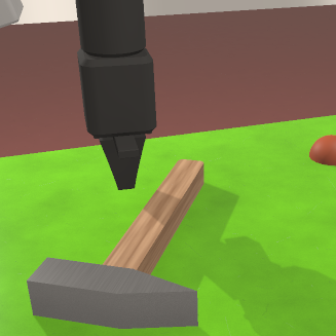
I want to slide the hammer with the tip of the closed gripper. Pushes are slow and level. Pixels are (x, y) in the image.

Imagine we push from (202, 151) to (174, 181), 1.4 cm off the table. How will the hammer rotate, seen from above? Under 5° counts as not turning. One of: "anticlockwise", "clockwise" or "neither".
neither
